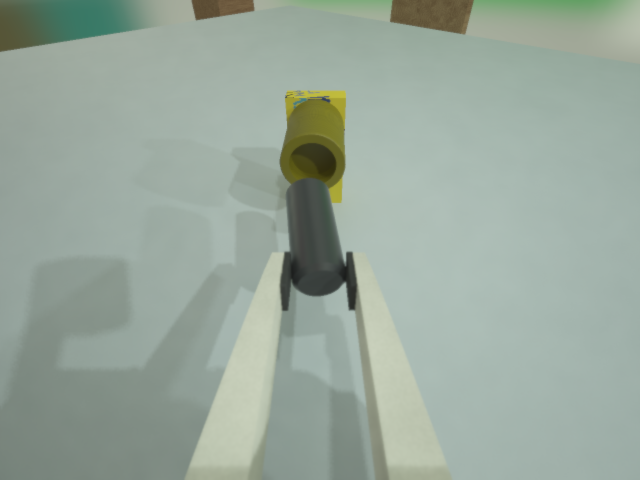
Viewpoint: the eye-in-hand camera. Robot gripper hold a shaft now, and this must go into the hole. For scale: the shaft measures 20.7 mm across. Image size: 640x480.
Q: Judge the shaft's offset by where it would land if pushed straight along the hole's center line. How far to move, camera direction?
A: 6.0 mm toward the camera.
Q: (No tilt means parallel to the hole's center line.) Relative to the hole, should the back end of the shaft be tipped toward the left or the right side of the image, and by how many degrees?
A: Toward the left side, 9.0 degrees
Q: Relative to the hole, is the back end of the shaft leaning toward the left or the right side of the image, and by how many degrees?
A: Toward the right side, 9.0 degrees
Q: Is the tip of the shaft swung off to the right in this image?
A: No.
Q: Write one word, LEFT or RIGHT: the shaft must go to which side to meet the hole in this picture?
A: RIGHT
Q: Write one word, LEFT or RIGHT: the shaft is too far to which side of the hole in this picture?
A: LEFT
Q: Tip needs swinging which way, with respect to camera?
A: Away from the camera.
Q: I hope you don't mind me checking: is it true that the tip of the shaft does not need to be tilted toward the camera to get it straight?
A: Yes
